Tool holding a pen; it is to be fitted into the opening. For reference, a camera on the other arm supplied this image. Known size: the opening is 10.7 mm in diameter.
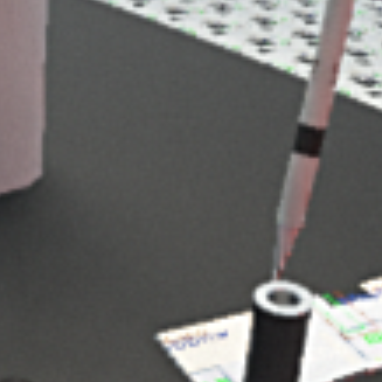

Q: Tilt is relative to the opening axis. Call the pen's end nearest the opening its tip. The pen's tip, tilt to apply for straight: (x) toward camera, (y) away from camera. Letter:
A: y

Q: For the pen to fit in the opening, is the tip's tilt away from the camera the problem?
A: No

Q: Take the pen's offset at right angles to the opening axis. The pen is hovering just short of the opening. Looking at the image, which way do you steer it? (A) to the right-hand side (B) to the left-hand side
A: A

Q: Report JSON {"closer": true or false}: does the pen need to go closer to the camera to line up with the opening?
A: {"closer": false}

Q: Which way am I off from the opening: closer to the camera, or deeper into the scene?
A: Closer to the camera.

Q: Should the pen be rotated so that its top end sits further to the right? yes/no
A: no
